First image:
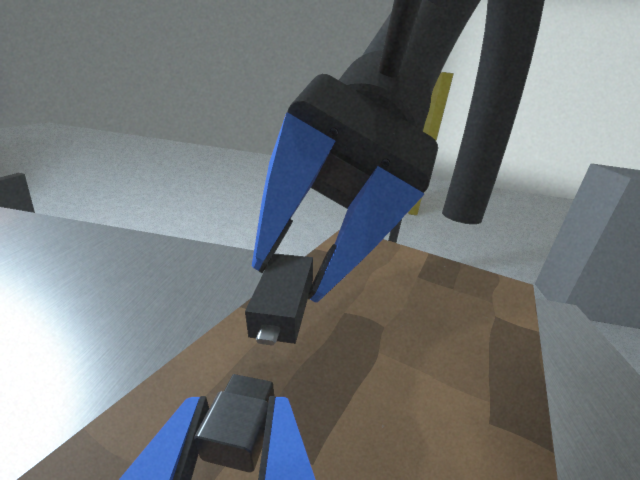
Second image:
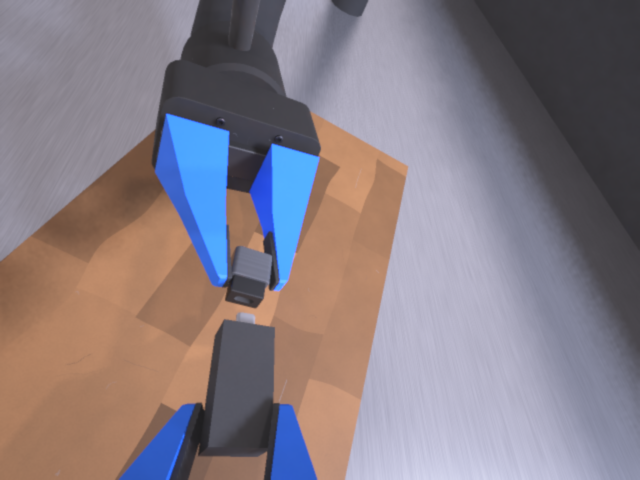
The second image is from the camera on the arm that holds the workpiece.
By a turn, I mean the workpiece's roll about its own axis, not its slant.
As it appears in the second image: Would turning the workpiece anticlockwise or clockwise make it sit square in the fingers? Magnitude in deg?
26.2° anticlockwise

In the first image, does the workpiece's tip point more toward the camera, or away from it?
Toward

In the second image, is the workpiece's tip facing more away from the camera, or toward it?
Away
